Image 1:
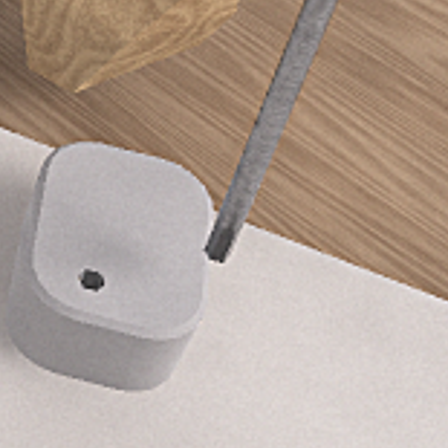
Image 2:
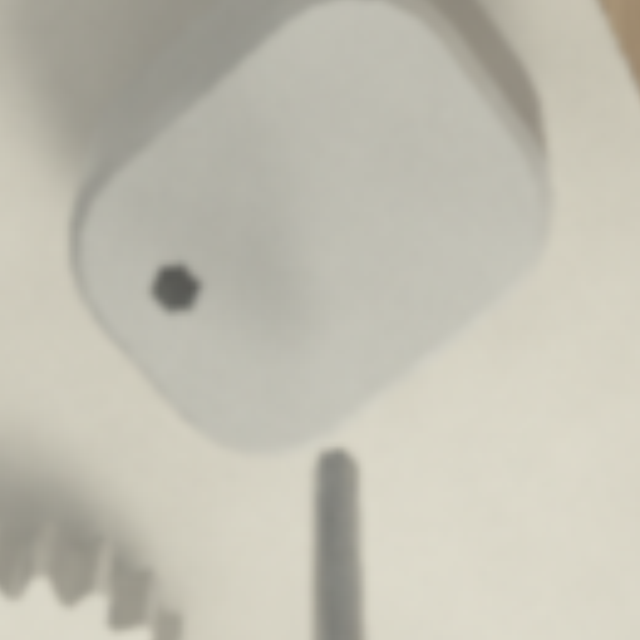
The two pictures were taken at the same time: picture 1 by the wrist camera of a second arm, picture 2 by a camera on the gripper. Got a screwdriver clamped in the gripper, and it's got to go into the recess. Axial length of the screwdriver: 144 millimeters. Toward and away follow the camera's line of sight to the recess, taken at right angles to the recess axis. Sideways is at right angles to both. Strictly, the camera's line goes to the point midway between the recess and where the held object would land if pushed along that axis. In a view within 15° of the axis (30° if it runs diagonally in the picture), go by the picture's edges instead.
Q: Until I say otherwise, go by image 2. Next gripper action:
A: Tilt the screwdriver's rear end 4° to the far side, pivoting on its tip. Shift the screwdriver 18.7 mm left and 11.7 mm to the near side. Then push it straight in.
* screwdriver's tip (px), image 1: [216, 254]
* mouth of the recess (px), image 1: [91, 279]
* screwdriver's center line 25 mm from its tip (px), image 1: [251, 169]
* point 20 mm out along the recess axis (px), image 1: [114, 222]
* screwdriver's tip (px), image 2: [335, 467]
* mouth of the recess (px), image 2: [175, 289]
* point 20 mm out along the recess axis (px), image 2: [161, 370]
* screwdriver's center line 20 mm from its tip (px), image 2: [337, 547]
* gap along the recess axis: 12.6 mm
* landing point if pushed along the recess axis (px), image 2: [337, 414]
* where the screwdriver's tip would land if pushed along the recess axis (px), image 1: [198, 288]
